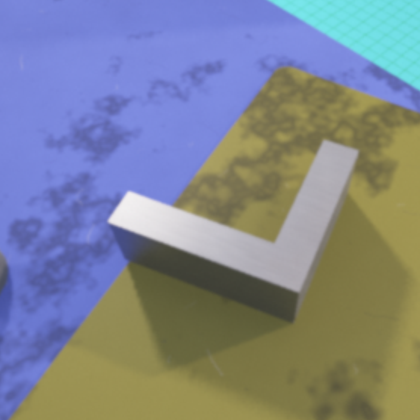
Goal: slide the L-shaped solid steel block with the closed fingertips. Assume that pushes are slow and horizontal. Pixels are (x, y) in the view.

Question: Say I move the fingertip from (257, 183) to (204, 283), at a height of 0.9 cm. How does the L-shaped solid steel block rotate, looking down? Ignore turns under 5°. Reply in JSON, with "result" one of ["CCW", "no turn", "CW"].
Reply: {"result": "CCW"}
